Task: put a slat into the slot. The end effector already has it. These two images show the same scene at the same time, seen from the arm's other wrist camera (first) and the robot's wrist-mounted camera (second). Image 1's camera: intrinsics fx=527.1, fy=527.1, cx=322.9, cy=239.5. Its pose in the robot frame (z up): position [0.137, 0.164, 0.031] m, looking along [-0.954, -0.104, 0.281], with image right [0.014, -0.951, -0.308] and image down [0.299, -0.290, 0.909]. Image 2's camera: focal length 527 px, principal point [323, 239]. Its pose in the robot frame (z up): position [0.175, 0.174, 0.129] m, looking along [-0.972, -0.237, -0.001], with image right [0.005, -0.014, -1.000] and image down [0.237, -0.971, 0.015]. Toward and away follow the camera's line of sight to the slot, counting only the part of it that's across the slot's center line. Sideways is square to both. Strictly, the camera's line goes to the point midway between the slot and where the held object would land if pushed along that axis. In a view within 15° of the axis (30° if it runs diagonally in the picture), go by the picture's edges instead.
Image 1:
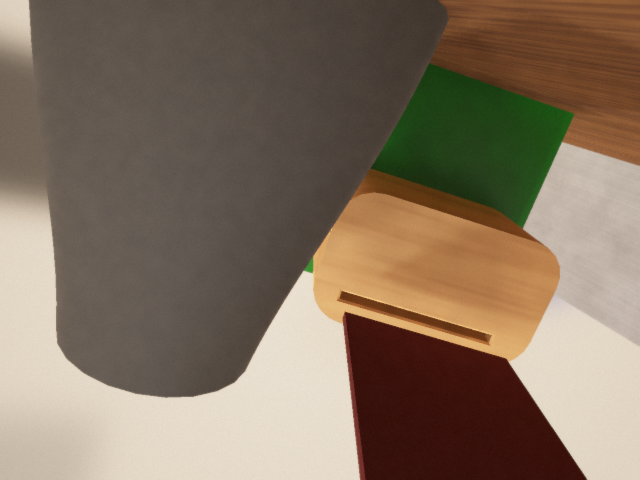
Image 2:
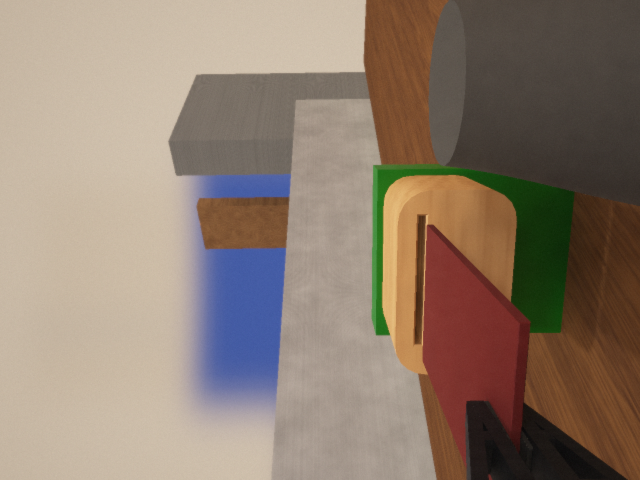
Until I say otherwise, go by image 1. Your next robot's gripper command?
It's lined up and straight, so slide it straight in.

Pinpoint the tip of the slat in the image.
[425, 338]

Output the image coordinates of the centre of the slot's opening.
[417, 318]

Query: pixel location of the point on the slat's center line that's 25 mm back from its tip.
[445, 385]

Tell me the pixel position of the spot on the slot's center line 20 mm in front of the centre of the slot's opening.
[429, 349]

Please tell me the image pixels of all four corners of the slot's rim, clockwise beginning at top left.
[342, 291], [492, 336], [489, 343], [339, 299]

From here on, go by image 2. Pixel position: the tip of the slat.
[427, 294]

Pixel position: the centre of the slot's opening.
[420, 282]

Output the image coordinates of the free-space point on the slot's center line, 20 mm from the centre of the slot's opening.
[431, 300]

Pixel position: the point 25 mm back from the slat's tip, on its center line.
[443, 321]

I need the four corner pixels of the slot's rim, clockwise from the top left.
[418, 216], [426, 215], [422, 345], [415, 345]

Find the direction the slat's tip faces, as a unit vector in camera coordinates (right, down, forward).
[0.00, -0.24, 0.97]

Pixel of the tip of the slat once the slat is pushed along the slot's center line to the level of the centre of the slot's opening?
[420, 282]

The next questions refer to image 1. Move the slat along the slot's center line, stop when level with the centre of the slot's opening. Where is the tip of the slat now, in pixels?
[417, 318]
